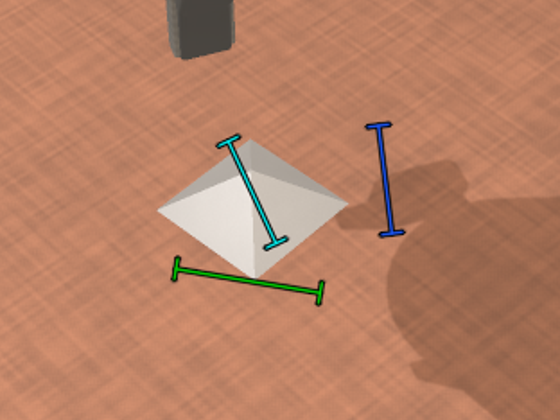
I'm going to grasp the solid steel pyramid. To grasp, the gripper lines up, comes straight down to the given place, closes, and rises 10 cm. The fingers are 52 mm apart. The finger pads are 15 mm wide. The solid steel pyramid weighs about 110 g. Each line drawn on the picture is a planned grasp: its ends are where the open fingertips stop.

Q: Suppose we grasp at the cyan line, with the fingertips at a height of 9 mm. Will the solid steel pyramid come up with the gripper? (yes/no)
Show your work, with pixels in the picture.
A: Open fingertips: (228, 141) and (276, 243)
Way in: clear.
The fingers overlap it by 9 mm from their tips.
They meet a corner or a slope.
That's too steep for friction to hold.
Answer: no
